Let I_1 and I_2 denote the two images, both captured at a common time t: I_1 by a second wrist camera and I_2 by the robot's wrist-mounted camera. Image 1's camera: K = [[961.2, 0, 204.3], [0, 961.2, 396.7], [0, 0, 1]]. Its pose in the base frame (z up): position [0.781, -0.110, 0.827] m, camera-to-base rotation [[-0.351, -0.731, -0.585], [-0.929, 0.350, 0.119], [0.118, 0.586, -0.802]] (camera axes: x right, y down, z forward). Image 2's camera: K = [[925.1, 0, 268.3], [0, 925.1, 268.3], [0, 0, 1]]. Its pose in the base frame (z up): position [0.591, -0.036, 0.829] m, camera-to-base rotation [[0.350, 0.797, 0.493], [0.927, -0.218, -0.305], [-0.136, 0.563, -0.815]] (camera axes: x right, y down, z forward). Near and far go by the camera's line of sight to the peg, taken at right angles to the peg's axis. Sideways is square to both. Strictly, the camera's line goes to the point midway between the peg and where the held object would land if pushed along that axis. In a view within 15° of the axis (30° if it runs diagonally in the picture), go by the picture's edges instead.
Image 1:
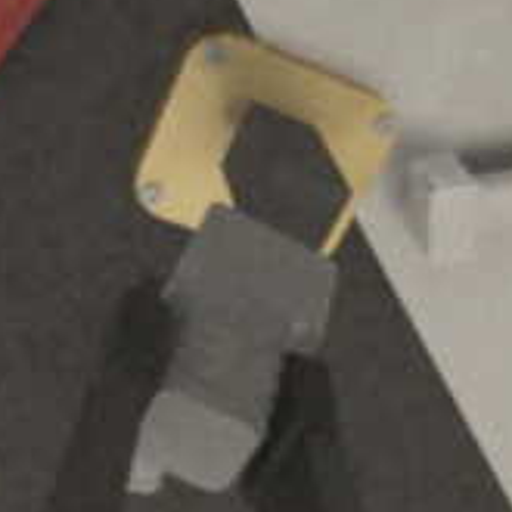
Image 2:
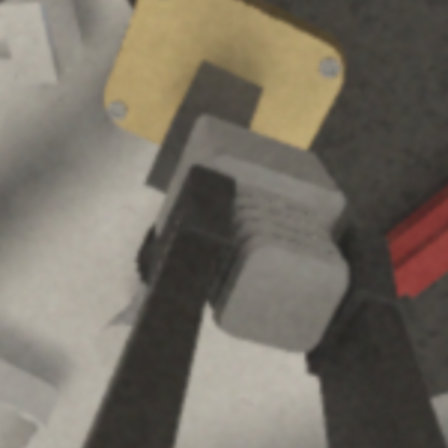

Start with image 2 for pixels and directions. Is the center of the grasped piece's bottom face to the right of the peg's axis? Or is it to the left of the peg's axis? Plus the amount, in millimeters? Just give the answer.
right, 11.4 mm
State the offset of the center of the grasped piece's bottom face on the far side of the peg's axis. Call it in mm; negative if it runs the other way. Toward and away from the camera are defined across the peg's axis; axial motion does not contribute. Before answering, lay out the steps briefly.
Image 2: leading end at (235, 191), peg at (191, 171)
Image 1: leading end at (247, 281), peg at (298, 214)
Let g be the gap along the axis, d the offset away from image 2's camera, and s the offset to the right in image 2
s ≈ 11.4 mm
In image 2 it looks 0.2 mm out along the axis: 0.52 g + 0.85 d - 0.04 s = 0.2
In image 1 it looks 8.1 mm out along the axis: 0.47 g - 0.62 d - 0.63 s = 8.1
Solving: g = 18.6 mm, d = -10.6 mm
=> -10.6
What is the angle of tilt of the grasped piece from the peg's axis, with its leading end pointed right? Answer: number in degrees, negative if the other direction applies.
-16
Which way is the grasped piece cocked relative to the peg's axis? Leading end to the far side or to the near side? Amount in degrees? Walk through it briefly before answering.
Leading end at (235, 191)
30 mm back along its center line: (262, 252)
If it were straight, that would be at (210, 266)
The difference has a component of 26.0 px to the near side
At about 4.13 px/mm, that's 26.0 / 4.13 = 6.3 mm
Its rear end leans asin(6.3 / 30) = 12° that way, so its leading end points to the far side
=> far side, 12°
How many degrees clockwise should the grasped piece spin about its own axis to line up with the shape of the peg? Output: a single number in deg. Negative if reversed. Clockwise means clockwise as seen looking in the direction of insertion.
0
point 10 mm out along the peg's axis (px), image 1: (307, 234)
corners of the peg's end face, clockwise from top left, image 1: (280, 163), (354, 192), (315, 262), (243, 236)
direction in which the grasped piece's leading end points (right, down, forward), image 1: [0.23, -0.65, 0.72]
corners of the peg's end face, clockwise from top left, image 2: (169, 124), (240, 157), (211, 215), (143, 184)
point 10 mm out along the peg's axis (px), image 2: (182, 191)
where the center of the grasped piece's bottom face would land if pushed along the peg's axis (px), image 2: (248, 153)
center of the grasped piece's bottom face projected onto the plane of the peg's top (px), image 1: (234, 241)
